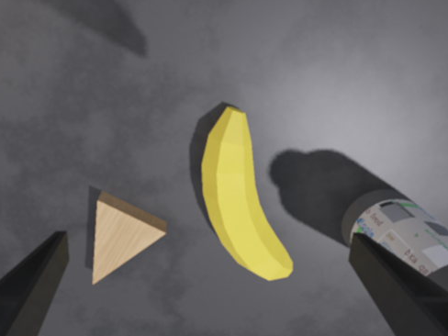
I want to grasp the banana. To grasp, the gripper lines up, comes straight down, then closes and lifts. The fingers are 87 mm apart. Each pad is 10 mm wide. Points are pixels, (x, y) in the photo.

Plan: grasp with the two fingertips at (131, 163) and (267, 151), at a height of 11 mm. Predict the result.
It's held firmly, and lifts cleanly.
